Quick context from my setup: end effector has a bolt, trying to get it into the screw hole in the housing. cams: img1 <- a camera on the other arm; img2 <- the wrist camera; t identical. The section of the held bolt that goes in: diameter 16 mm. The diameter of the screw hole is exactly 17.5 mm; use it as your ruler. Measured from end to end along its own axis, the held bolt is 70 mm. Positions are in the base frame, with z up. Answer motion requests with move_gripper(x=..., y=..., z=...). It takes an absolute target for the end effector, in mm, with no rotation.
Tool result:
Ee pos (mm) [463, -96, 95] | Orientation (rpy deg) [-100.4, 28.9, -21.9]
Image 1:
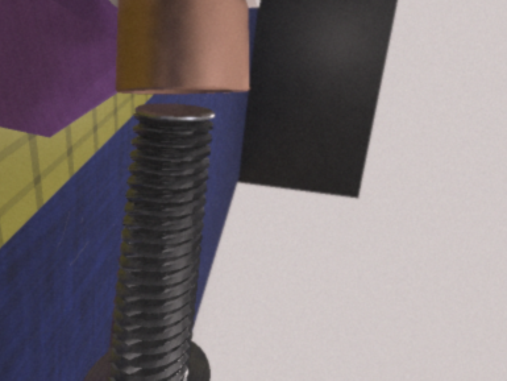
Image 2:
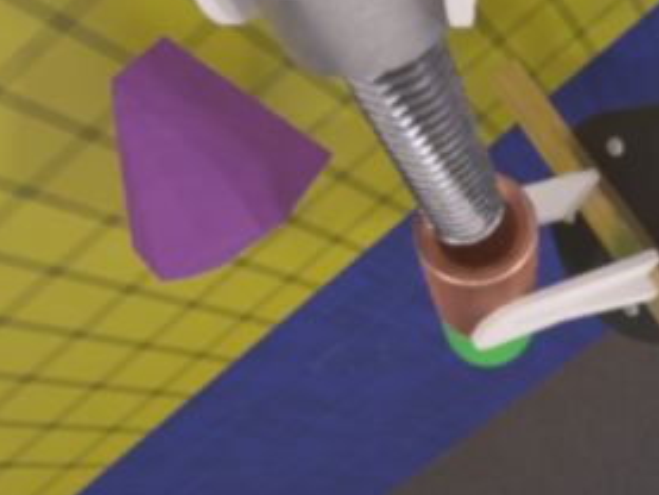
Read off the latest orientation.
[-100.4, 28.9, -21.9]
